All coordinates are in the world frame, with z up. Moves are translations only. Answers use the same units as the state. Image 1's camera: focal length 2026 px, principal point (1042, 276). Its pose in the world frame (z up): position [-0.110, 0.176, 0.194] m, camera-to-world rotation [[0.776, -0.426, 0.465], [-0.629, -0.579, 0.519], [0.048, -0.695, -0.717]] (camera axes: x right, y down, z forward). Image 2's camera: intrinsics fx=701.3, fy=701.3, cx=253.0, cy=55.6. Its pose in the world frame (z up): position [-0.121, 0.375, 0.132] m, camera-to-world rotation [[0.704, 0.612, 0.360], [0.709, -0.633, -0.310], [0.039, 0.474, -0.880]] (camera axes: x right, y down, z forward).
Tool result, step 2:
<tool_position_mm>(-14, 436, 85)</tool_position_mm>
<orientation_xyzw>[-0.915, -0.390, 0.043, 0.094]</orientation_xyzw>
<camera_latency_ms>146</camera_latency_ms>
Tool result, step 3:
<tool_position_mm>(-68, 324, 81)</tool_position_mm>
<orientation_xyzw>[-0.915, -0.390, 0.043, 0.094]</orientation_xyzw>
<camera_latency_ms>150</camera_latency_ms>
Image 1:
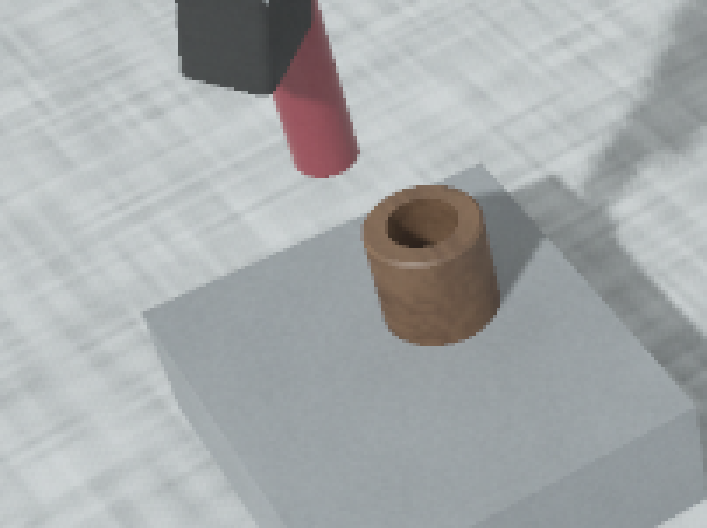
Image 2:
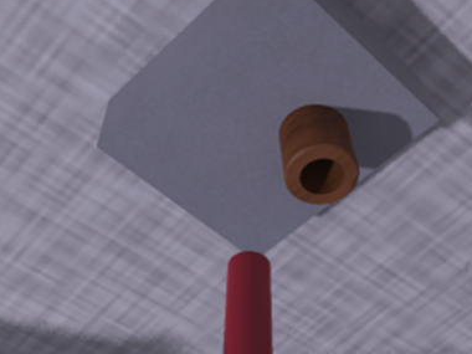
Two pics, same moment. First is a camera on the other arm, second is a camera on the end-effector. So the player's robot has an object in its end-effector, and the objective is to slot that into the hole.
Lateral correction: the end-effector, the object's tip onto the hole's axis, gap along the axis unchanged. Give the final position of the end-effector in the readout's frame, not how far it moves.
(-58, 332, 81)

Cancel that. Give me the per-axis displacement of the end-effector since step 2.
(-54, -112, -4)

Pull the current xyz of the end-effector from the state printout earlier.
(-68, 324, 81)

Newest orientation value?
[-0.915, -0.390, 0.043, 0.094]
